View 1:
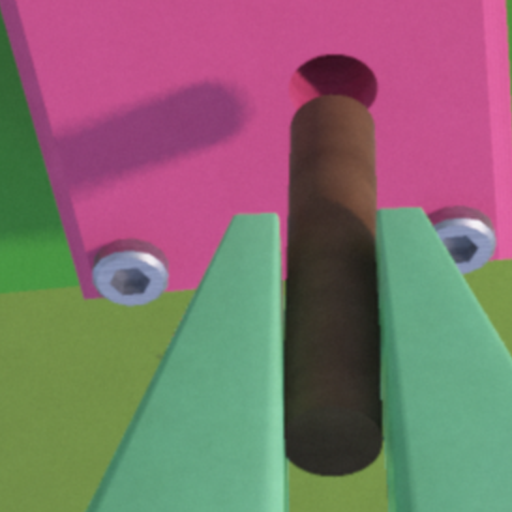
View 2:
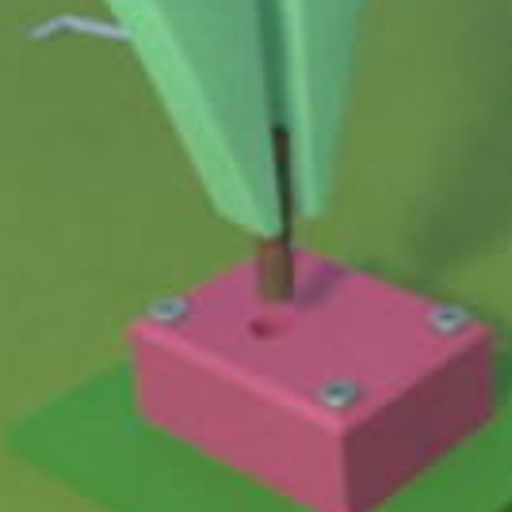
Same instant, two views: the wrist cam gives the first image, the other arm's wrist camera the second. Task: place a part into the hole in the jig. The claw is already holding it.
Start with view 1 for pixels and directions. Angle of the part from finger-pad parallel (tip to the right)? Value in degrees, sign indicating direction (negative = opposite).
2
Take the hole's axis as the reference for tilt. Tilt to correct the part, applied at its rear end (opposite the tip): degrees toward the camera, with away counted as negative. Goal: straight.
-3°
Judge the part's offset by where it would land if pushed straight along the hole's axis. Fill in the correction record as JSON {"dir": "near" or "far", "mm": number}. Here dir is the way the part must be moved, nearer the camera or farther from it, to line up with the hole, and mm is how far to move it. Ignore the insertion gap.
{"dir": "far", "mm": 2.5}
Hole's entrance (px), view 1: [333, 89]
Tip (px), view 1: [332, 129]
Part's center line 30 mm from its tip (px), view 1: [331, 405]
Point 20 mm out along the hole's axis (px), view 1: [340, 260]
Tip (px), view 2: [275, 294]
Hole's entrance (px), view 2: [270, 326]
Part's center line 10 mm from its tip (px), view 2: [274, 247]
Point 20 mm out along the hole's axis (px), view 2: [260, 233]
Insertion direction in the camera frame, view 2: [0.00, 0.90, 0.44]
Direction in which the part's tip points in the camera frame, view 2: [-0.06, 0.89, 0.45]
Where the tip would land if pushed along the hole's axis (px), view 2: [279, 330]
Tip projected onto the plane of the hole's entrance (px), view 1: [329, 65]
